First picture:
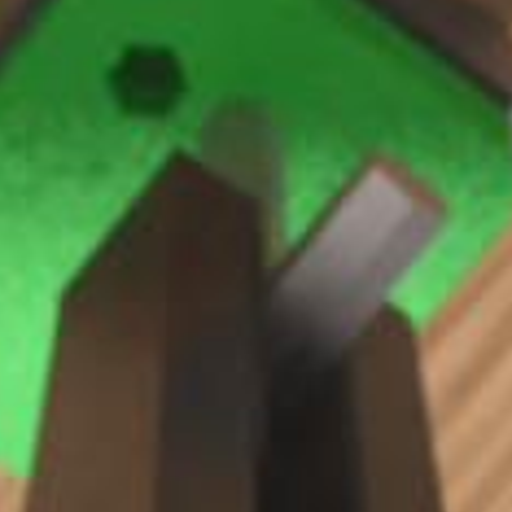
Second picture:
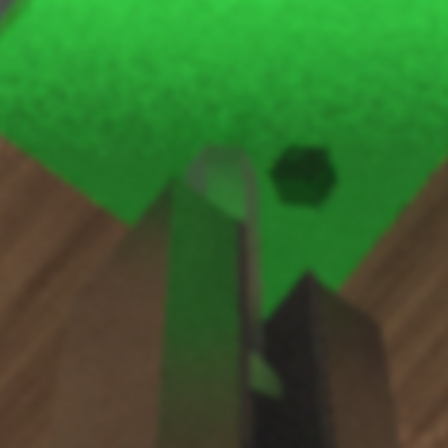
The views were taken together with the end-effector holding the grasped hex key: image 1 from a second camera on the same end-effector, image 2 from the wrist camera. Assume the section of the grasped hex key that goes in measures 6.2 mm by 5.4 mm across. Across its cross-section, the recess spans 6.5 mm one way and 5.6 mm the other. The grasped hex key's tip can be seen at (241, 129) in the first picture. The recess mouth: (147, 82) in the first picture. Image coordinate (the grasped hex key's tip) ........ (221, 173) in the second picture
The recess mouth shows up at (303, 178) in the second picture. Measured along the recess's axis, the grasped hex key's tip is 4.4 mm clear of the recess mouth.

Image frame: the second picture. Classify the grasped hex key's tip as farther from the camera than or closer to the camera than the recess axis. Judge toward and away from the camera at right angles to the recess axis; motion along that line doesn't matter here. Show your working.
The second picture: tip at (221, 173), recess at (303, 178)
The first picture: tip at (241, 129), recess at (147, 82)
Let g be the gap along the axis, d the offset away from the second picture's camera, and s the offset to the right in the second picture
s ≈ -7.0 mm
In the second picture it looks -1.9 mm out along the axis: 0.34 g + 0.94 d + 0.05 s = -1.9
In the first picture it looks 1.9 mm out along the axis: 0.32 g - 0.88 d + 0.35 s = 1.9
Solving: g = 4.5 mm, d = -3.3 mm
Answer: closer
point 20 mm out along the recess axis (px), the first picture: (126, 174)
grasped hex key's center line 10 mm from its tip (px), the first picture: (241, 176)
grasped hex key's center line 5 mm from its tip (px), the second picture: (221, 193)
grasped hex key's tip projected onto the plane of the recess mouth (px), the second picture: (219, 156)
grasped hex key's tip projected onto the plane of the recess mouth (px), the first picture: (243, 110)
